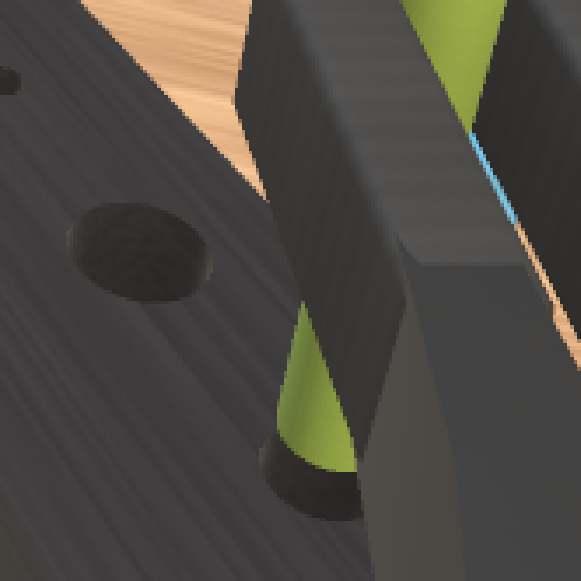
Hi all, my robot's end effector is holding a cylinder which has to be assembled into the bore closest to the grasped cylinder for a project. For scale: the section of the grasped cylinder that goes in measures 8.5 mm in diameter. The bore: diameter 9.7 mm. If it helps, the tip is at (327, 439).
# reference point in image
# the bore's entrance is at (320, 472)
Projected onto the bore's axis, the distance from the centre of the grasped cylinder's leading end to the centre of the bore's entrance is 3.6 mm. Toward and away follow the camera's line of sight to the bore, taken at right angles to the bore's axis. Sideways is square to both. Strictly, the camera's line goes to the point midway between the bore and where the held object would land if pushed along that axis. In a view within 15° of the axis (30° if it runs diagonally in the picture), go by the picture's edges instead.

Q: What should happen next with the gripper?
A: It's lined up and straight, so guide it straight in.
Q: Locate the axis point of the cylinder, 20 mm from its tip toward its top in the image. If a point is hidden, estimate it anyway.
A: (374, 252)
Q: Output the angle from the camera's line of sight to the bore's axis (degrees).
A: 44
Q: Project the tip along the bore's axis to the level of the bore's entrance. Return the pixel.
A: (319, 470)
